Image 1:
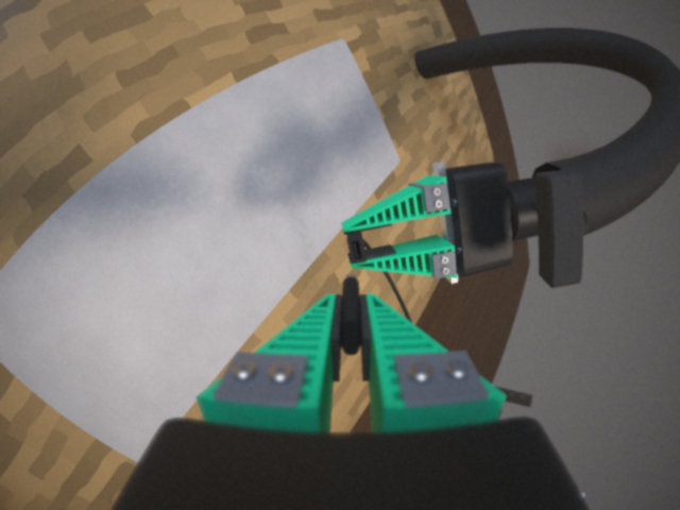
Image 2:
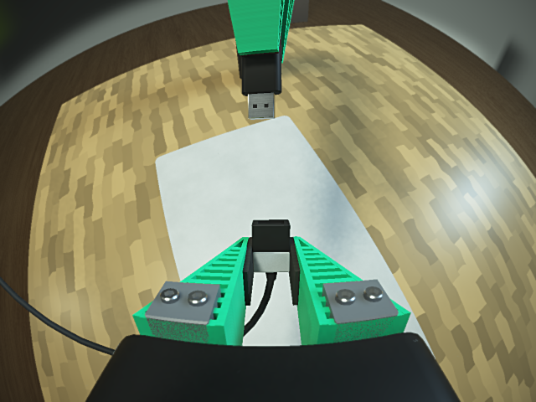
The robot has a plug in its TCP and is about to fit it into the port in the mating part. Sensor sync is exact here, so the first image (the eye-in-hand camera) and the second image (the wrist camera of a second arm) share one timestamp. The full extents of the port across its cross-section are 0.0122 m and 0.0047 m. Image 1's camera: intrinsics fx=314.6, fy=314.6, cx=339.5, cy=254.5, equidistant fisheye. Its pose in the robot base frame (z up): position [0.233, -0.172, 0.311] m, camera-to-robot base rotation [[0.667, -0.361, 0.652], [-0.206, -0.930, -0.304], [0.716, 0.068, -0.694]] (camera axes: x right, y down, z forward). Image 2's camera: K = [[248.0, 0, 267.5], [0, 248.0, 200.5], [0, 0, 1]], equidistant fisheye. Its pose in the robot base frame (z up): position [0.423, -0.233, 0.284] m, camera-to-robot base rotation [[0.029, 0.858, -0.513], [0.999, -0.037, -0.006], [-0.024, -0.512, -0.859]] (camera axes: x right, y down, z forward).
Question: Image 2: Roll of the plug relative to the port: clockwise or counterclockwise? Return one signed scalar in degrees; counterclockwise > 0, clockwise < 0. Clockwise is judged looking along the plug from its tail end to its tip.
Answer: -10
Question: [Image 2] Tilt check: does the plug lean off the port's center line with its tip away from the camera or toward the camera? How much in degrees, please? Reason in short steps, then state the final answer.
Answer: If it were straight, the plug would be seen about 98° from end-on
It's seen about 99° from end-on
Its tail end leans 99 - 98 = 1° away from the camera, so its tip points toward the camera
Answer: toward, 1°
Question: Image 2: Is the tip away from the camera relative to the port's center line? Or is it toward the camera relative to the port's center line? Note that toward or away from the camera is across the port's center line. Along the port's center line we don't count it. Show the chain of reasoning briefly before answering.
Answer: Image 2: tip at x=261, y=118, port at x=270, y=222
Image 1: tip at x=350, y=285, port at x=356, y=250
Let g be the gap along the axis, d the offset away from image 2's camera, and s the offset to the right in image 2
s ≈ -3.6 mm
In image 2 it looks 47.6 mm out along the axis: 0.96 g + 0.27 d = 47.6
In image 1 it looks -4.3 mm across the axis (right is positive): -0.99 d - 0.12 s = -4.3
Solving: g = 48.2 mm, d = 4.8 mm
Answer: away
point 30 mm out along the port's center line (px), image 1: x=358, y=265
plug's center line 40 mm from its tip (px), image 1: x=350, y=325
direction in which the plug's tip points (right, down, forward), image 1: [0.03, -0.29, 0.96]
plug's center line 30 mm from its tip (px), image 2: x=261, y=59
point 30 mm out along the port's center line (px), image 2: x=270, y=157
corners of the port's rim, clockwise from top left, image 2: x=258, y=220, x=283, y=220, x=284, y=223, x=257, y=223
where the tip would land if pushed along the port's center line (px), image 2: x=263, y=219
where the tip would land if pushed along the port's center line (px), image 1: x=350, y=256
